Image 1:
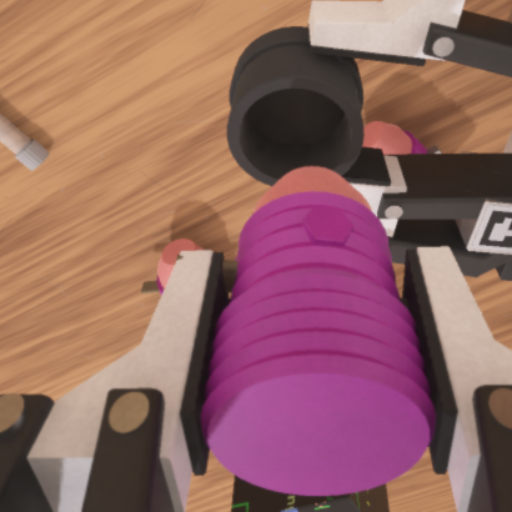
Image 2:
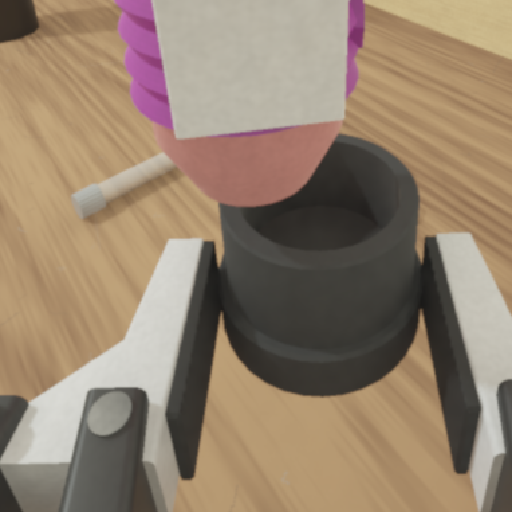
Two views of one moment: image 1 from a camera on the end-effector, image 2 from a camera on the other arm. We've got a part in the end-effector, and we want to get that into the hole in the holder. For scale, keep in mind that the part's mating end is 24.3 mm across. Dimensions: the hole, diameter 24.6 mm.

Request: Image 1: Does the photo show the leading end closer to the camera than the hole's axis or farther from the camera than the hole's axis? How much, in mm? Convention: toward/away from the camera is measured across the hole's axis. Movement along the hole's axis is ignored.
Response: 9.4 mm farther
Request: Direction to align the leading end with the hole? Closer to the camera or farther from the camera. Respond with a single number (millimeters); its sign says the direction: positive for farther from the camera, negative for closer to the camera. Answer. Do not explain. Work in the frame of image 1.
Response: -9.4
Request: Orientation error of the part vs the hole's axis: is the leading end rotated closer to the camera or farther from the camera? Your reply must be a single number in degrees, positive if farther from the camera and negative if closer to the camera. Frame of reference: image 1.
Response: 0
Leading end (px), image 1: (311, 197)
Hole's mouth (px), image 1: (295, 137)
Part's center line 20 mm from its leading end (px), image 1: (314, 274)
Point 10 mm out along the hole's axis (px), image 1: (294, 166)
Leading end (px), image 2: (254, 164)
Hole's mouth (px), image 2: (318, 188)
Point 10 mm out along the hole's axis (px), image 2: (317, 132)
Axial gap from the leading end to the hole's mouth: 8.4 mm
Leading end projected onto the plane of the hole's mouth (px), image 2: (258, 212)
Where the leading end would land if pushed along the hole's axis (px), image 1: (311, 171)
